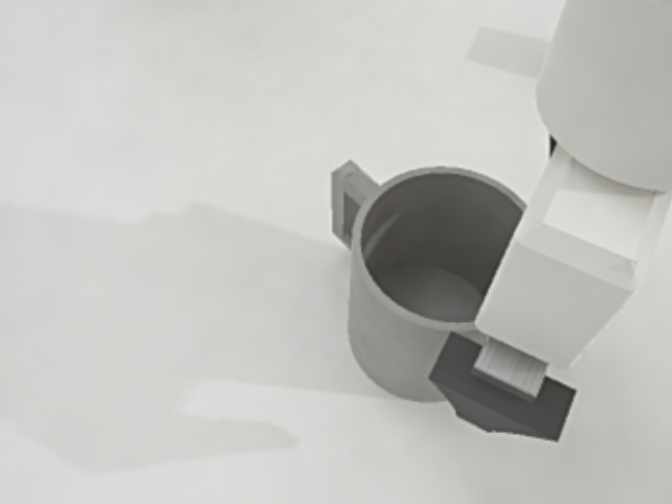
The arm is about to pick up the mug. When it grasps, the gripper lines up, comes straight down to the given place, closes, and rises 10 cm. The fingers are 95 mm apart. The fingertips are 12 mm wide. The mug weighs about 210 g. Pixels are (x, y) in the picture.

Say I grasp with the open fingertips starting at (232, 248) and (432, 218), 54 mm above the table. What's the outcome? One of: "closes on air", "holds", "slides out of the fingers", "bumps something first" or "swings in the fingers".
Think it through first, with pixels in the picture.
Way in: a finger hits the mug at (452, 174).
Answer: bumps something first
